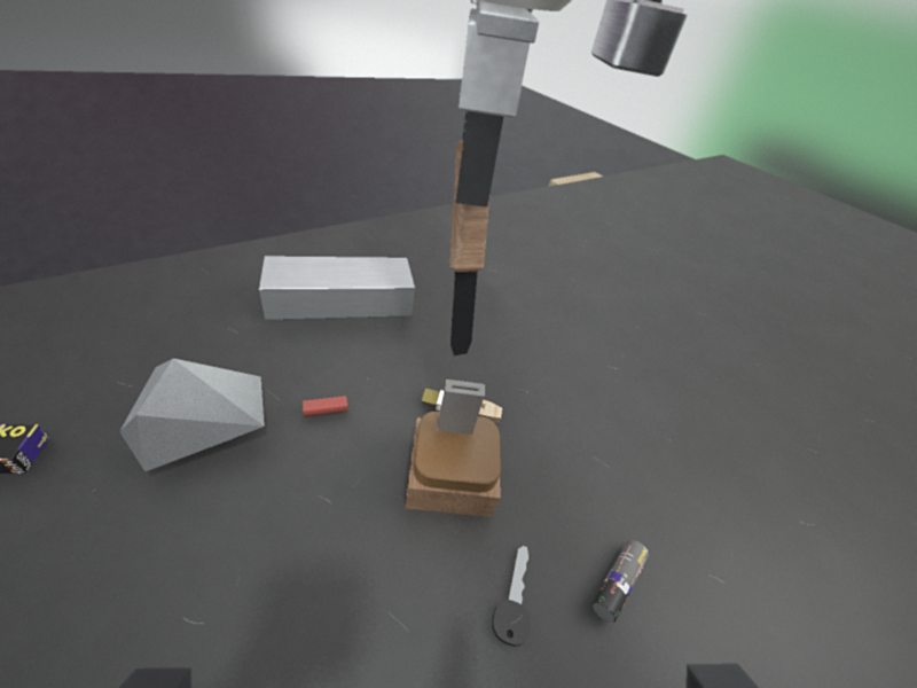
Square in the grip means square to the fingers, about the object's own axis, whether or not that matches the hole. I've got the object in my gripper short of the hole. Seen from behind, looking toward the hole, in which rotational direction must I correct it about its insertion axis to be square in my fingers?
Clockwise
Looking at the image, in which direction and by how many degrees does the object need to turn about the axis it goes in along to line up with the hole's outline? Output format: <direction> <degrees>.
clockwise 29.4
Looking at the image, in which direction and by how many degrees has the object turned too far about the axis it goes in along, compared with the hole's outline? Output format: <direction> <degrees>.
counterclockwise 29.4
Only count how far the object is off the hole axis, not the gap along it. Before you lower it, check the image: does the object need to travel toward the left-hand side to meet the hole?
No
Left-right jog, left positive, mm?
-7.7 mm
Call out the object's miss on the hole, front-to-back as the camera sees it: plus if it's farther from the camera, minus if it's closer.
+23.5 mm
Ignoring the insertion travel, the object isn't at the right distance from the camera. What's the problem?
It's too far from the camera.
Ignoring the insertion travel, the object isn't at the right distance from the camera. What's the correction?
Bring it closer to the camera.
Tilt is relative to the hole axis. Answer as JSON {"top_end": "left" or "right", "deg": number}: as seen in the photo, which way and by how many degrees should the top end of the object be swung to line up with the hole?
{"top_end": "right", "deg": 8.3}
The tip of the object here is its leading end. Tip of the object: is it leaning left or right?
Right.
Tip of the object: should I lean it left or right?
Left.
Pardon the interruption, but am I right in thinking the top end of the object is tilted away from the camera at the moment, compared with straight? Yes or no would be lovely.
Yes
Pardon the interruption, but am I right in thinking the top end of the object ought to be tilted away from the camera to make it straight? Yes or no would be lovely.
No
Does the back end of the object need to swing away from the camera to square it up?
No
